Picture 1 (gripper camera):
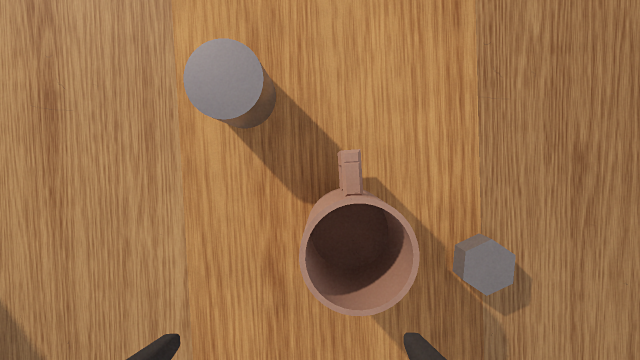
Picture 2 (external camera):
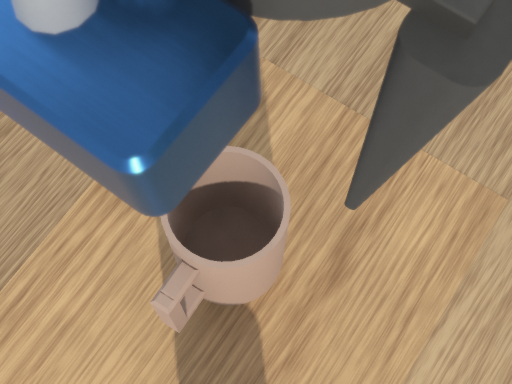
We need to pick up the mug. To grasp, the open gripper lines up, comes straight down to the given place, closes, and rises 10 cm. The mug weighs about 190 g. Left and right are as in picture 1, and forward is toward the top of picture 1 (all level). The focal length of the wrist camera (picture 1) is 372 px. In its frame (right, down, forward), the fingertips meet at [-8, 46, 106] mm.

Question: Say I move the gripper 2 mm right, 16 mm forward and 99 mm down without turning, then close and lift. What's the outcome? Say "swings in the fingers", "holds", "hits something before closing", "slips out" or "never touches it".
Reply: never touches it
